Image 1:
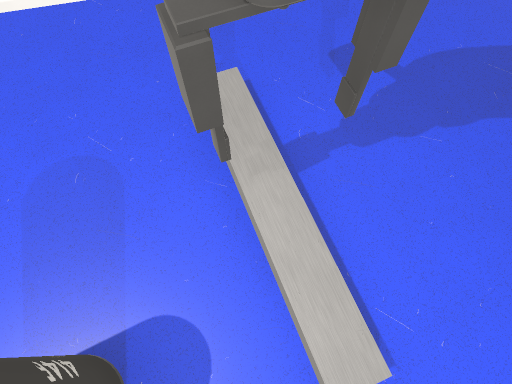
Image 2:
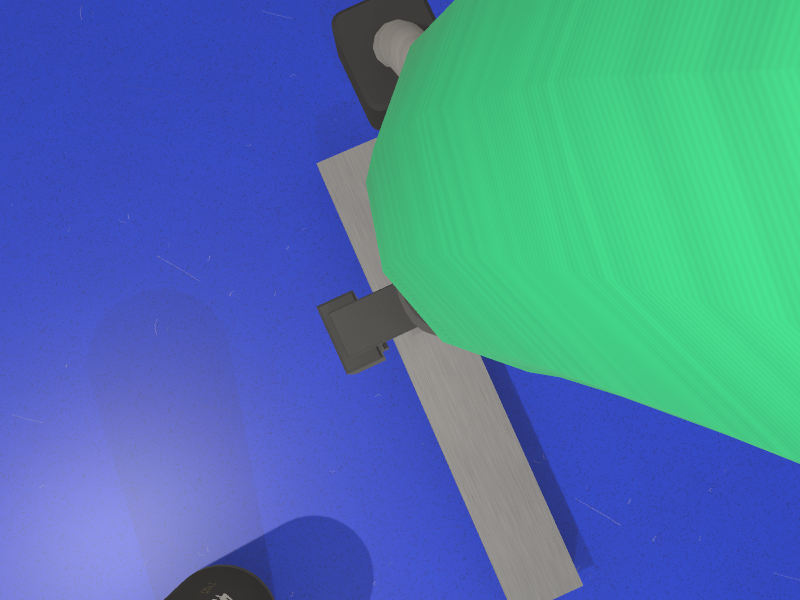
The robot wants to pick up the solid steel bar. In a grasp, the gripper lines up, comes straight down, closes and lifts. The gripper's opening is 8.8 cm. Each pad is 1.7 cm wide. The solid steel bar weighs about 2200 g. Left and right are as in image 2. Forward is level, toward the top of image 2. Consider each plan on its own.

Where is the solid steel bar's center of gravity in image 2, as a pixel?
[444, 368]

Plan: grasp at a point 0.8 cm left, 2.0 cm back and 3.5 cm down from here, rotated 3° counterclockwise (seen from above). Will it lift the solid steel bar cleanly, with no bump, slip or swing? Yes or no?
No

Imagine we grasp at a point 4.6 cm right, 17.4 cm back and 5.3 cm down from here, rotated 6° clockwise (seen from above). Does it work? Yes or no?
No
